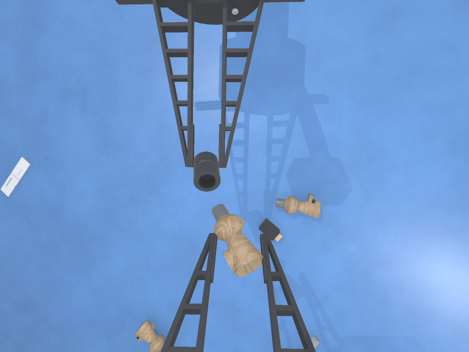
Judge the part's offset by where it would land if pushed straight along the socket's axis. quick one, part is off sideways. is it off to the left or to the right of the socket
to the right
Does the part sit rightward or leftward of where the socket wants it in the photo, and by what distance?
Rightward, 5.6 mm
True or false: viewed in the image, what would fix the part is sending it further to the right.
False
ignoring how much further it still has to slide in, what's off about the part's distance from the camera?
it's too far
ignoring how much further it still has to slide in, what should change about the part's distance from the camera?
make it closer
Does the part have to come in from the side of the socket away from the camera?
Yes
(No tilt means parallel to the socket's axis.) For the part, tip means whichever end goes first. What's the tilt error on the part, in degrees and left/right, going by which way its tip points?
19° left
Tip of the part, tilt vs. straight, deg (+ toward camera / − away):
8°
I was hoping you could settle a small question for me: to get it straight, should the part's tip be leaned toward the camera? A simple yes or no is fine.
No
